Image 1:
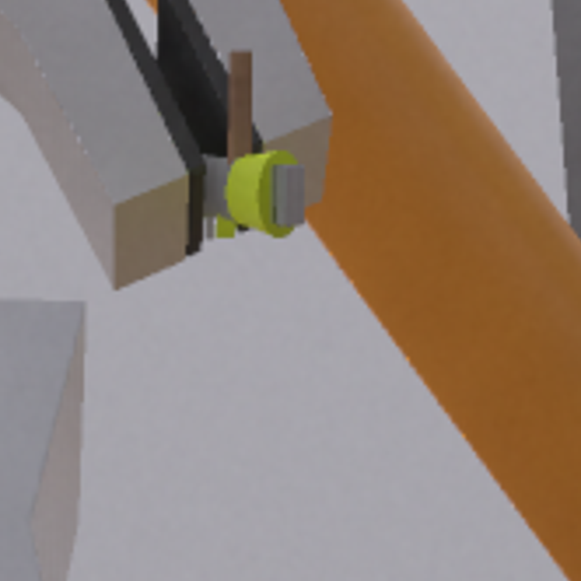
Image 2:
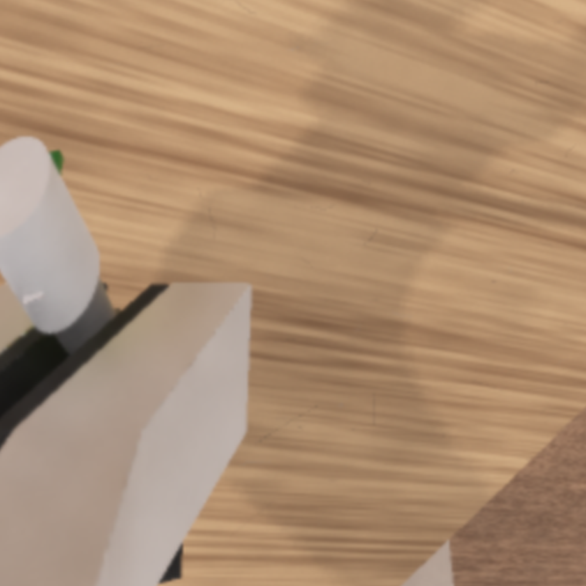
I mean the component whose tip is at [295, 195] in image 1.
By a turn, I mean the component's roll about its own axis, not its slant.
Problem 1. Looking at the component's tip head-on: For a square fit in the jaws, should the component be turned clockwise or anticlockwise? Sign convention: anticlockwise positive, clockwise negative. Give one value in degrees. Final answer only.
19

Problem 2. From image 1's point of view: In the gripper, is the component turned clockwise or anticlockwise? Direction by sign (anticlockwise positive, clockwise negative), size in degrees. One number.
-19

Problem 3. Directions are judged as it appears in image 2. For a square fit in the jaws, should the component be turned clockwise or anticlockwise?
Clockwise
